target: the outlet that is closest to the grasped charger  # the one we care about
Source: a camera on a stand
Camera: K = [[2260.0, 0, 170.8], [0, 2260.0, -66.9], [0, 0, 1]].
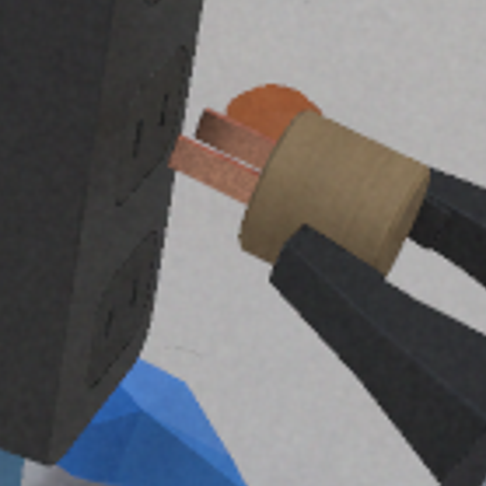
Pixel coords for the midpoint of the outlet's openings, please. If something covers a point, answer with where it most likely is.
(151, 124)
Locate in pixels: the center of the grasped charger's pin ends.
(186, 135)
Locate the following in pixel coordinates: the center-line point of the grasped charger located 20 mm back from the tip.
(284, 183)
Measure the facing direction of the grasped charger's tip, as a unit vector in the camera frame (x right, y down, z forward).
[-0.88, -0.41, 0.24]
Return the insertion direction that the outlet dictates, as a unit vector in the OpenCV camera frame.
[-0.92, -0.27, 0.28]
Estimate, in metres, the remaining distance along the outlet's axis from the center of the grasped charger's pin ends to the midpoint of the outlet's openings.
0.0069 m
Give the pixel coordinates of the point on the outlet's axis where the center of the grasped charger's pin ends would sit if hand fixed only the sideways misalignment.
(186, 135)
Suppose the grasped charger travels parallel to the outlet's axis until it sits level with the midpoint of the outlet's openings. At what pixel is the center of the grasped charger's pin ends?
(151, 124)
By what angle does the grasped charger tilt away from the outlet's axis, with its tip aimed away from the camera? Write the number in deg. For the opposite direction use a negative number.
-3
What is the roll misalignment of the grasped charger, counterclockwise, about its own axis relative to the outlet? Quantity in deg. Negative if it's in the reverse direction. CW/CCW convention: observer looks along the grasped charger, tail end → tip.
0
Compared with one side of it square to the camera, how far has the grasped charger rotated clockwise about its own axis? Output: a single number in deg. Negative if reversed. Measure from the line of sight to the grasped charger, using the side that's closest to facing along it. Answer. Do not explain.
-31
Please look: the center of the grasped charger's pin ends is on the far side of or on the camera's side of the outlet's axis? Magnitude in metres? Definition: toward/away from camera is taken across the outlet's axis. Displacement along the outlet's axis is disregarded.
Unclear from this view: probably between 0.0080 m to the camera's side and 0.0020 m to the far side. I'd look again from closer, or from another side.
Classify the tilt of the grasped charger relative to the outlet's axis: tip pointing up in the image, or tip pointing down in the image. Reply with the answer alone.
up
